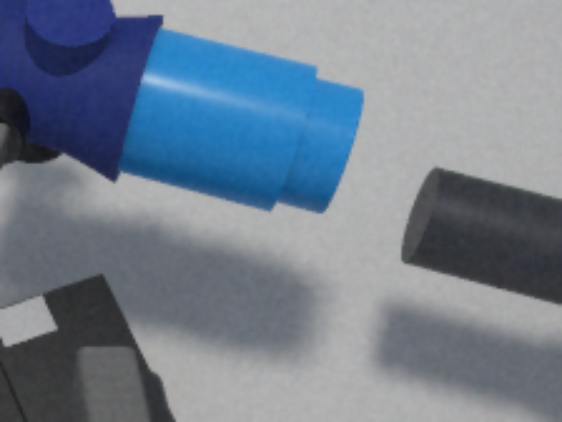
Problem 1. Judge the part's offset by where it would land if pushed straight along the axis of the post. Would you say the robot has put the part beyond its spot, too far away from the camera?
No
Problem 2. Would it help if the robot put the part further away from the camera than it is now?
Yes
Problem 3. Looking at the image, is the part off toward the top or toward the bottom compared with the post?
It's off toward the top of the image.
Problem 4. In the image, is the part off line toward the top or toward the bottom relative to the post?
Toward the top
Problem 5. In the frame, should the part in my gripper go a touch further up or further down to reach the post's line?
down
